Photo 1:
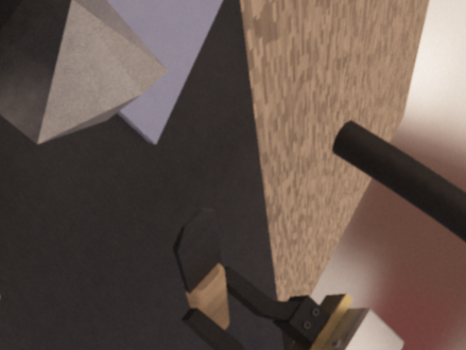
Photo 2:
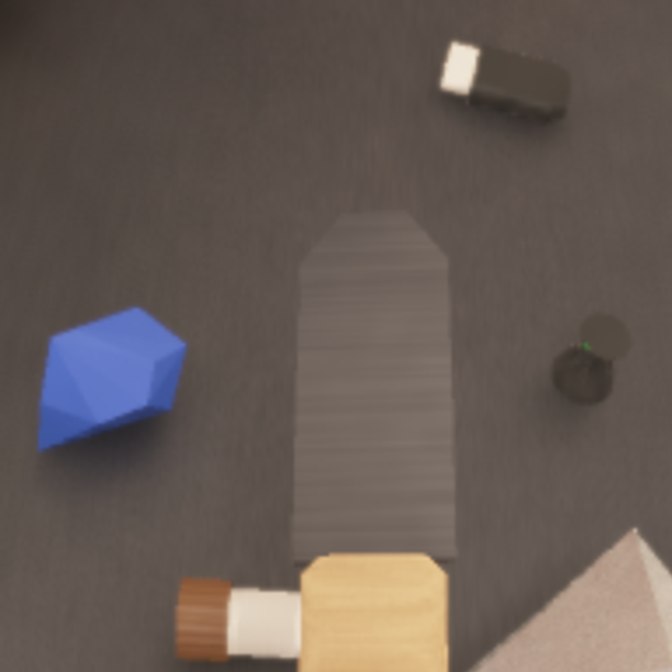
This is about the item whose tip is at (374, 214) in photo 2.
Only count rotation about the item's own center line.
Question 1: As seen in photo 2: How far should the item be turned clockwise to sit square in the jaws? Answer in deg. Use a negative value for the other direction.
+4.7

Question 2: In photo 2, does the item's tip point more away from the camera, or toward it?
away

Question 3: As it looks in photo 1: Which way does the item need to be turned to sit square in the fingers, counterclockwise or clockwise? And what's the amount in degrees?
counterclockwise, 4.7°

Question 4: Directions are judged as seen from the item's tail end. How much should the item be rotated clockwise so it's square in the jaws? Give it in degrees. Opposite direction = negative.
+4.7
